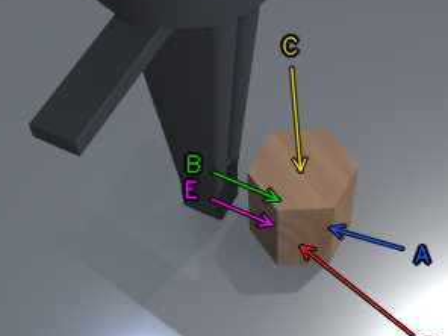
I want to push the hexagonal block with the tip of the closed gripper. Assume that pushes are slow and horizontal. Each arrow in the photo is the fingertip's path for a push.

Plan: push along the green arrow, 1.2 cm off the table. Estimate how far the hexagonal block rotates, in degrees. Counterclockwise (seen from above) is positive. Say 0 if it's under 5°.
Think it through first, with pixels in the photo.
The push goes from (212, 172) to (278, 199).
In the photo, it goes mostly right.
The center of mass is at (301, 199). Projected to the push's height, it's at (300, 209).
The push's line passes through the center of mass.
Pushing right, through the center of mass, slides it with almost no turn.
Answer: 0
